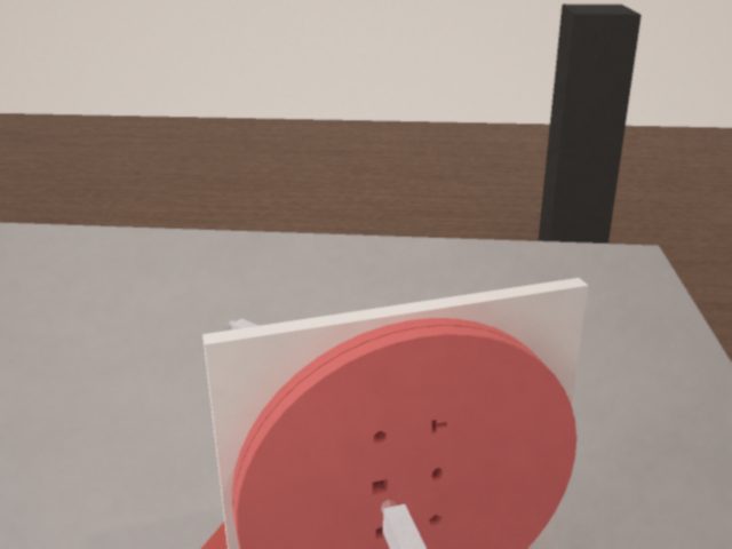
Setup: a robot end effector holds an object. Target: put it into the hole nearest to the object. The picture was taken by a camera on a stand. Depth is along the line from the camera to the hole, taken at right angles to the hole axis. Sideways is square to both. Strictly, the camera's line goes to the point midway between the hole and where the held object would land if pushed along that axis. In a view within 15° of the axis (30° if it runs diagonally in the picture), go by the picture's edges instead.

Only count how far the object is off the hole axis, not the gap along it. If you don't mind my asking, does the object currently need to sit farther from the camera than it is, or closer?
closer
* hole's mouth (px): (380, 437)
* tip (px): (387, 505)
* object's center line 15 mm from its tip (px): (404, 541)
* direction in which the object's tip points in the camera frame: [-0.29, -0.41, 0.87]
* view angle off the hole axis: 41.6°
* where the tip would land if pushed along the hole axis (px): (362, 450)
